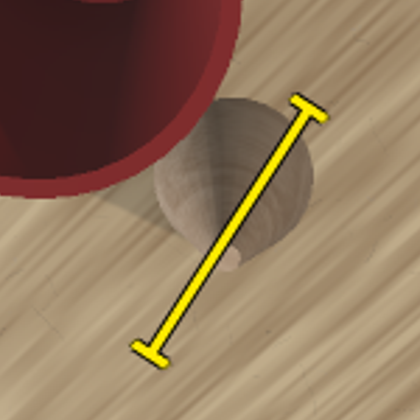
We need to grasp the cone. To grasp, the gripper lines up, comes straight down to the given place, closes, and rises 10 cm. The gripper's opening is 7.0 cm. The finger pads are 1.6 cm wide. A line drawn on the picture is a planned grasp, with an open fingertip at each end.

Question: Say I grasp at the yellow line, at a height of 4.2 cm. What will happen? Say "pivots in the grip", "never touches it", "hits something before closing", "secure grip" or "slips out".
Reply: secure grip
